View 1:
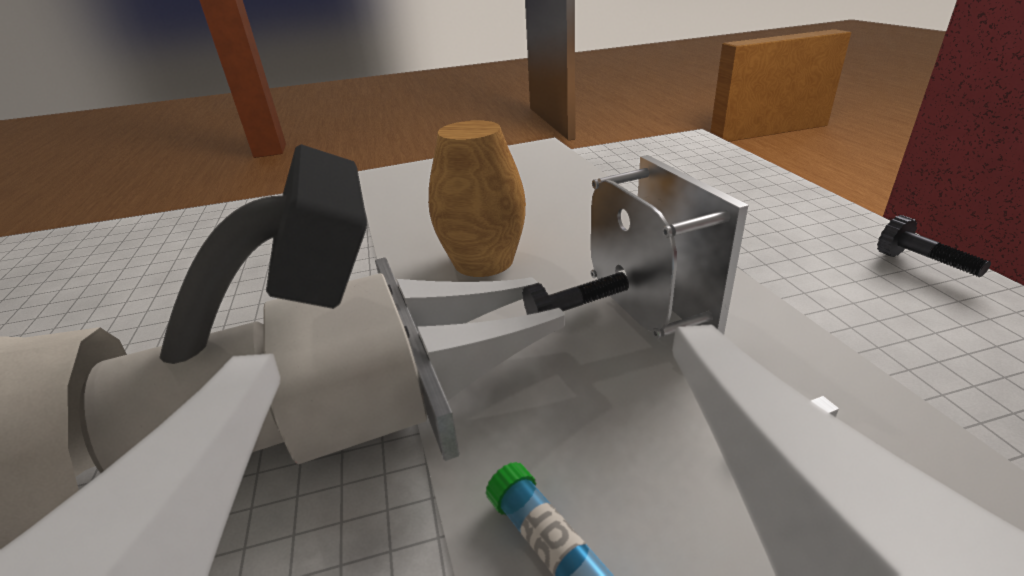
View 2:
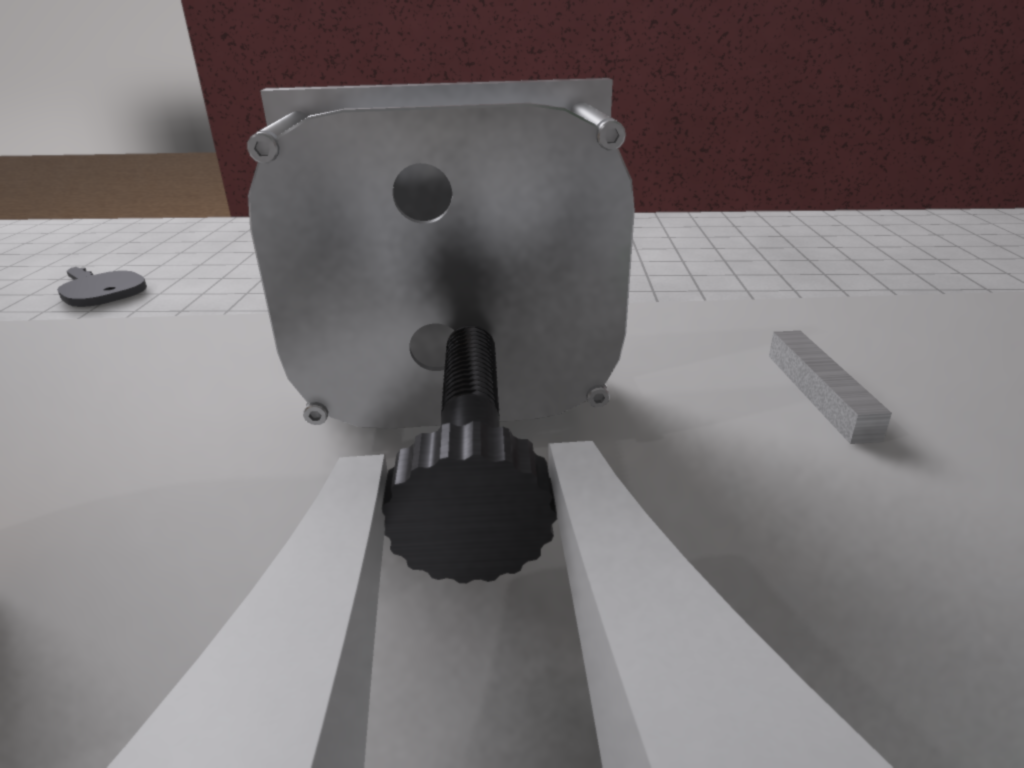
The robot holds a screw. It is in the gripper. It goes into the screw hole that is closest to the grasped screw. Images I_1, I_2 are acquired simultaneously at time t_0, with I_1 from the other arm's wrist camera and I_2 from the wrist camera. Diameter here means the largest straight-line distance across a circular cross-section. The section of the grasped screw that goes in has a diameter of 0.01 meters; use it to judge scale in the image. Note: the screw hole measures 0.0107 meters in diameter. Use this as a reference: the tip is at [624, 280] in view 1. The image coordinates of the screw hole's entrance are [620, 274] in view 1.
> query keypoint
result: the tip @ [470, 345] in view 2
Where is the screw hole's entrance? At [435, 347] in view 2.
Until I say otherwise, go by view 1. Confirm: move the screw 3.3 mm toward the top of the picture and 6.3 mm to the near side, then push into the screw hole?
Not yet. That move goes the wrong way. Swing the screw's back end 4 degrees to the near side, pivoting on its tip. Shift the screw 3.3 mm toward the top of the picture and 6.3 mm to the far side. Then slide it straight in.
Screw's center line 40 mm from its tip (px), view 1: [550, 305]
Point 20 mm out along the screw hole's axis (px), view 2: [433, 396]
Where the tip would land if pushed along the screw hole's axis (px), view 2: [470, 340]
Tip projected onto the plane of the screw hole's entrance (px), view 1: [628, 279]
